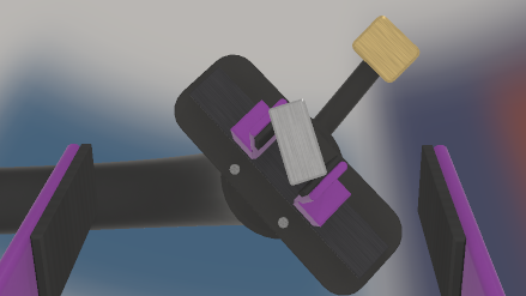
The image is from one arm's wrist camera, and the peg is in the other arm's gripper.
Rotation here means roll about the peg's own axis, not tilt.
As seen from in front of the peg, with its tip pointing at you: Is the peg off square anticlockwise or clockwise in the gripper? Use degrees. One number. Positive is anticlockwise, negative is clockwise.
-27
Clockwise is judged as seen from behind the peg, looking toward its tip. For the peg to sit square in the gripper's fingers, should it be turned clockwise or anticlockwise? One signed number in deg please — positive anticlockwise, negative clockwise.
-27
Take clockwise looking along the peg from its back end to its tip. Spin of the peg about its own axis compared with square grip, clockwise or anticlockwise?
Anticlockwise
